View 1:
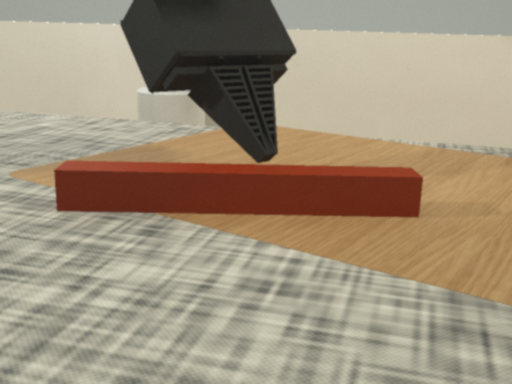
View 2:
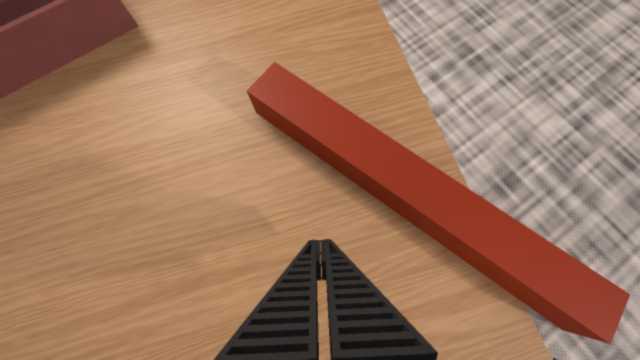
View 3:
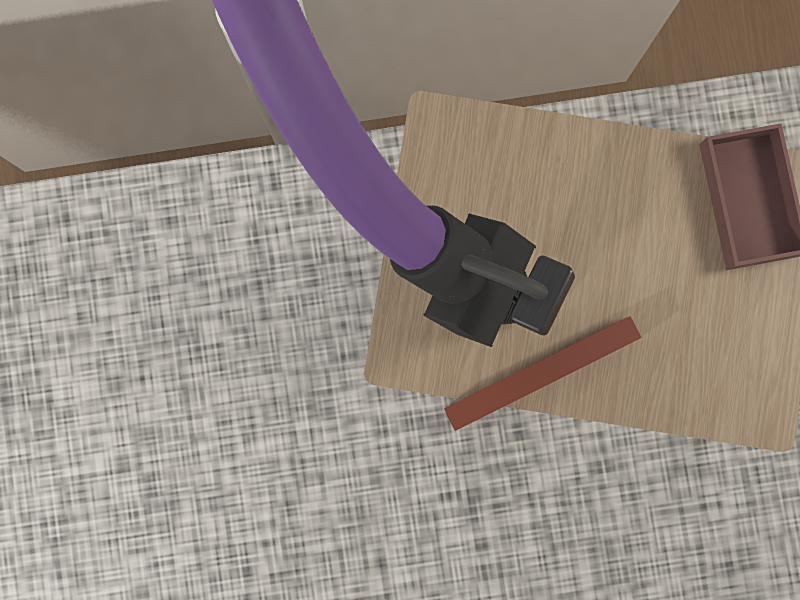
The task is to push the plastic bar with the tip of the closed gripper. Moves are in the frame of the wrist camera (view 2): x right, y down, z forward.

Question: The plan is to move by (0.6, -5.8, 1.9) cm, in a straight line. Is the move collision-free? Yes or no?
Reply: No

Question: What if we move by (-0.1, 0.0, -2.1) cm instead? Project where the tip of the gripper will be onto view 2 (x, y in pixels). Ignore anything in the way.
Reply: (318, 262)
